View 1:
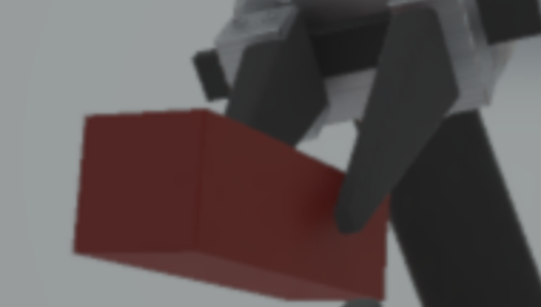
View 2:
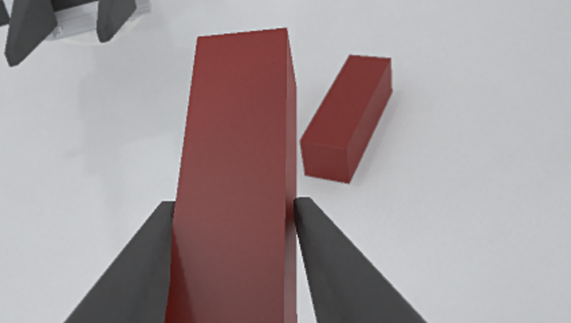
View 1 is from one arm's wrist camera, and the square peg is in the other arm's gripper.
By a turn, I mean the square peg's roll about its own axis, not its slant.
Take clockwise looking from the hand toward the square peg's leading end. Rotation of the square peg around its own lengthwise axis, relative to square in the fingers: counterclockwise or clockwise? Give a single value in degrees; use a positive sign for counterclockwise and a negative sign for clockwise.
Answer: 9
